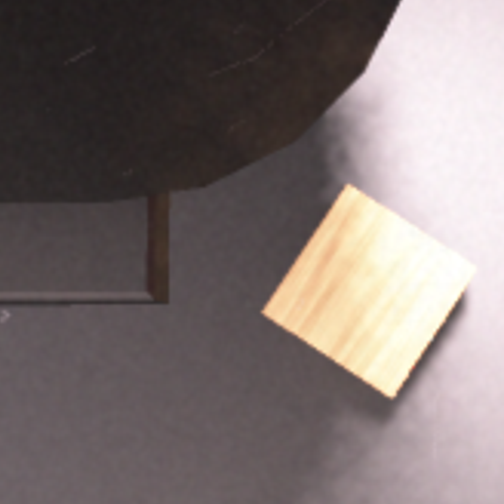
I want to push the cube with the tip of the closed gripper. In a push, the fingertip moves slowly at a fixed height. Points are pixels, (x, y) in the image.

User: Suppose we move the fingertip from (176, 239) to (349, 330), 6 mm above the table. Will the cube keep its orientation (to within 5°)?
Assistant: No.
